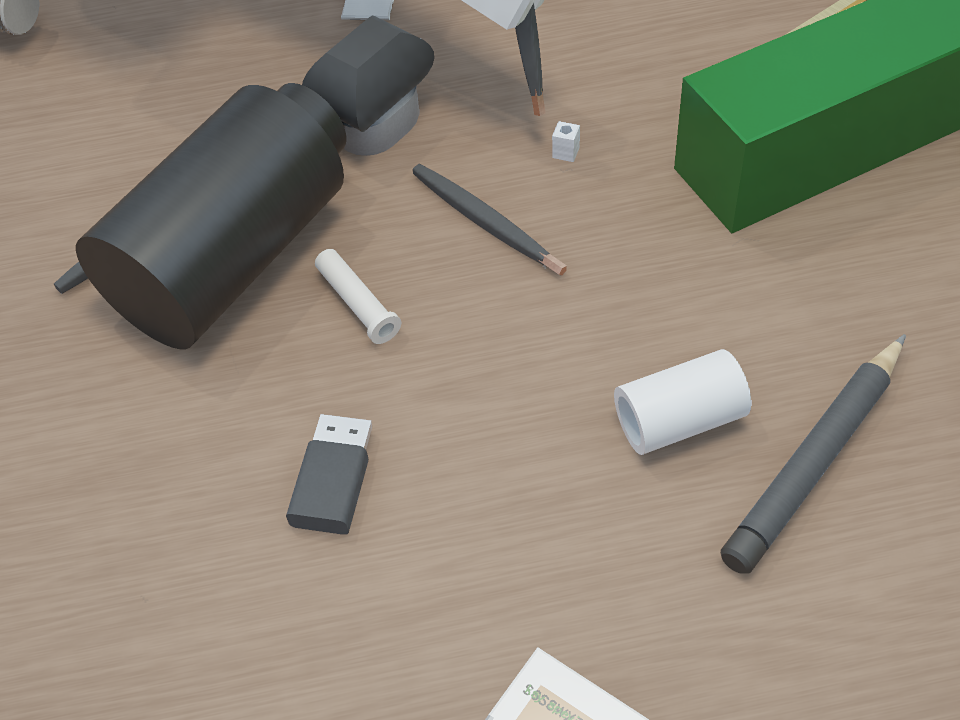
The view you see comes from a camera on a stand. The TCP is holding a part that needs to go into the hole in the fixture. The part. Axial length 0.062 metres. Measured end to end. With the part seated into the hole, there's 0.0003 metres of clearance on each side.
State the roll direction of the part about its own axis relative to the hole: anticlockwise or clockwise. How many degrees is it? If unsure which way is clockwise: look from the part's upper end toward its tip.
Unclear from this view: somewhere between 11° clockwise and 18° anticlockwise. A closer look or another angle would help.
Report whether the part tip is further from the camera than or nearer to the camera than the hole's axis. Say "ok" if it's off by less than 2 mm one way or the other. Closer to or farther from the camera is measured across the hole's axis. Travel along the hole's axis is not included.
further
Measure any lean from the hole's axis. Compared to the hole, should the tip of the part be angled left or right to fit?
Left.
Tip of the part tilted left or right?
Right
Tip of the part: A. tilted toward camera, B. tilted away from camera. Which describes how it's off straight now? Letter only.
A
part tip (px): x=540, y=113
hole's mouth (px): x=566, y=129
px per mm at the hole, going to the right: 3.2
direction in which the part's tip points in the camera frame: [0.18, 0.78, 0.60]
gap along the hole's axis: 3.5 mm
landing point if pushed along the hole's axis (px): x=540, y=121
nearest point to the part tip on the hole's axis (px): x=566, y=121
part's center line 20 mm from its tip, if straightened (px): x=538, y=63
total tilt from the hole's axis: 18°
